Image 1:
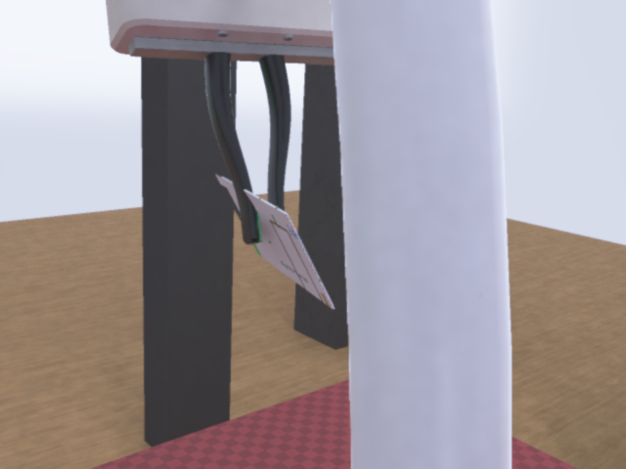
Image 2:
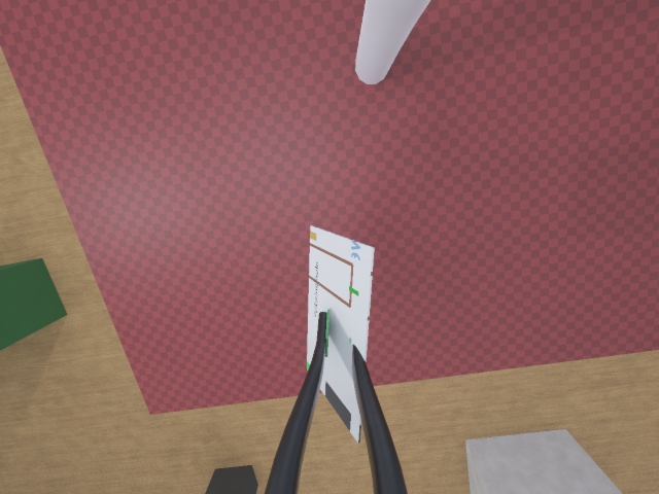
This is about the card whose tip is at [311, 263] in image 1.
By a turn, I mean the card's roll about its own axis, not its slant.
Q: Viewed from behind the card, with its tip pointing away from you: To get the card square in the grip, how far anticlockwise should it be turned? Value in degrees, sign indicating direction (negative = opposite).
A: 30
